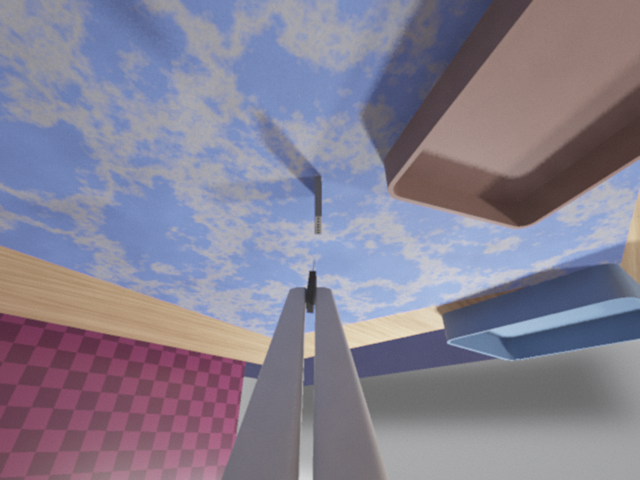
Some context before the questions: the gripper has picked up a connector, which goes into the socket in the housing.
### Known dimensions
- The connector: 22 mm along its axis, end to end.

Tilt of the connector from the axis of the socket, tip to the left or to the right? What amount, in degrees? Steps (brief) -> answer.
Tip at [314, 266]
20 mm back along its center line: [310, 303]
If it were straight, that would be at [314, 303]
The difference has a component of 4.3 px to the left
At about 2.13 px/mm, that's 4.3 / 2.13 = 2.0 mm
Its rear end leans asin(2.0 / 20) = 6° that way, so its tip points to the right
=> 6 degrees right
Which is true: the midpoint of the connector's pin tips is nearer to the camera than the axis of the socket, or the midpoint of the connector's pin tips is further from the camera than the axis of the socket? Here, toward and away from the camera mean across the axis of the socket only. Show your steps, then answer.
Tip at [314, 266], socket at [318, 226]
Gap along the axis ≈ 22.2 mm
Pushed straight in, it lands at [315, 230]
Its miss has a component of 4.3 px further from the camera
Scale that way ≈ 1.07 px/mm
Offset = 4.3 / 1.07 = 4.0 mm
=> Further
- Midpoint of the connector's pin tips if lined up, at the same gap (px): [318, 262]
